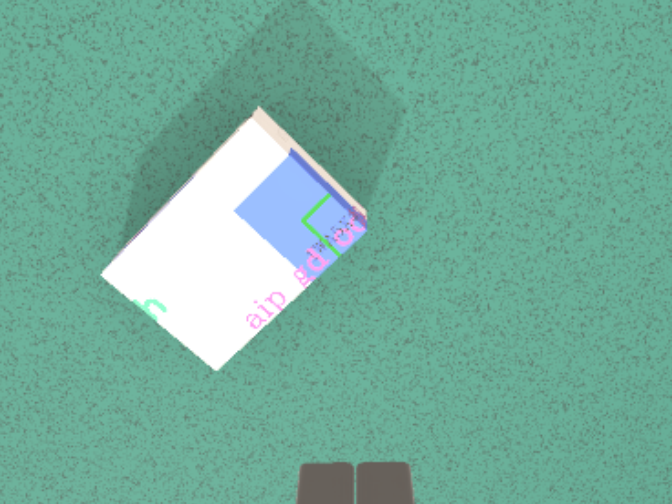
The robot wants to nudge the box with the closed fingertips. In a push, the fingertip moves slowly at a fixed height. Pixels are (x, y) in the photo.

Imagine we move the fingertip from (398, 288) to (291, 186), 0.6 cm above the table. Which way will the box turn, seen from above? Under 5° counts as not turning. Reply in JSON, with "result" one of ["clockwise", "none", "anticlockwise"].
{"result": "anticlockwise"}
